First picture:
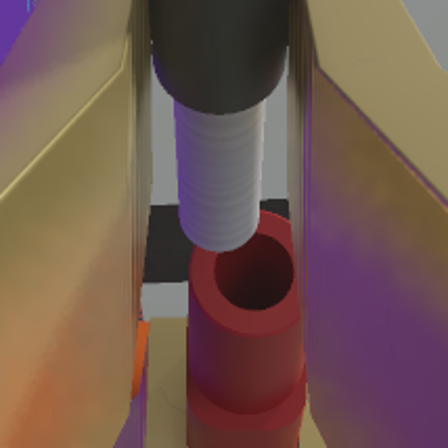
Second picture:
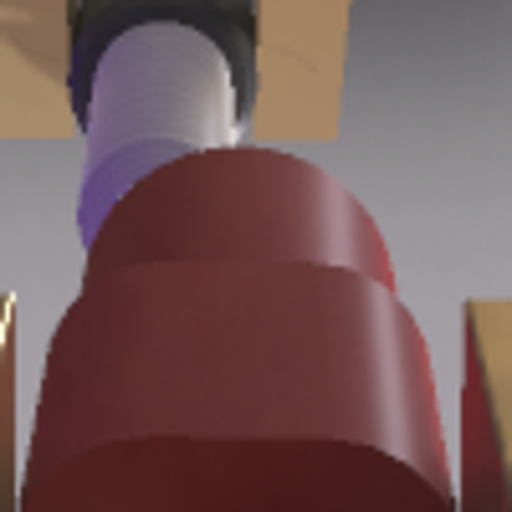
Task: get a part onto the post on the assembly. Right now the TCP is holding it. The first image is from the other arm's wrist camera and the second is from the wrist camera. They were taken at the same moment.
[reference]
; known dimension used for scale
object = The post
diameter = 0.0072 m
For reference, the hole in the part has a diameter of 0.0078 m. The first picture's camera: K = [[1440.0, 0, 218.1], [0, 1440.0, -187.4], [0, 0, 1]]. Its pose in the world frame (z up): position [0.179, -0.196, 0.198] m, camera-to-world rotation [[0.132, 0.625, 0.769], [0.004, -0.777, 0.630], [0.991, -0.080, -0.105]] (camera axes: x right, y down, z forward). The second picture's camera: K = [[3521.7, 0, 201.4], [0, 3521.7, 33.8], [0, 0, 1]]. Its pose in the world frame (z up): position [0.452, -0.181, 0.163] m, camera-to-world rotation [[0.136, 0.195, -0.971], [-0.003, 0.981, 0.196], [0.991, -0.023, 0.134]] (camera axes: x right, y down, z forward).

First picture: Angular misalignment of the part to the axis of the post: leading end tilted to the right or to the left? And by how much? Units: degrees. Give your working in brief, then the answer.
Leading end at x=253, y=271
50 mm back along its center line: x=239, y=424
If it were straight, that would be at x=246, y=425
The difference has a component of 6.7 px to the left
At about 8.06 px/mm, that's 6.7 / 8.06 = 0.8 mm
Its rear end leans asin(0.8 / 50) = 1° that way, so its leading end points to the right
Final answer: right, 1 degree

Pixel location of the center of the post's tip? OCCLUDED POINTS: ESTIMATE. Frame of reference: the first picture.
x=219, y=219

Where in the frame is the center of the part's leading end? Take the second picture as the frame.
x=238, y=296

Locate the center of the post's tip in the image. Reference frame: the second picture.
x=158, y=224

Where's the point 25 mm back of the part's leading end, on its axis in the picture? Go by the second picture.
x=236, y=496

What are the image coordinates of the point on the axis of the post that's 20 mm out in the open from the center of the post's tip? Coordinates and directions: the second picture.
x=153, y=354

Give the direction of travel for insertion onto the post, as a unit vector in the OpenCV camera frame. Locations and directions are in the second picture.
[0.00, -0.20, 0.98]

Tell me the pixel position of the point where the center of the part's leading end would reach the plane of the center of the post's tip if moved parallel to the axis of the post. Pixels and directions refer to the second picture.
x=234, y=223

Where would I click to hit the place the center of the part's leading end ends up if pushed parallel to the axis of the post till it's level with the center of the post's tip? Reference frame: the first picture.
x=256, y=220
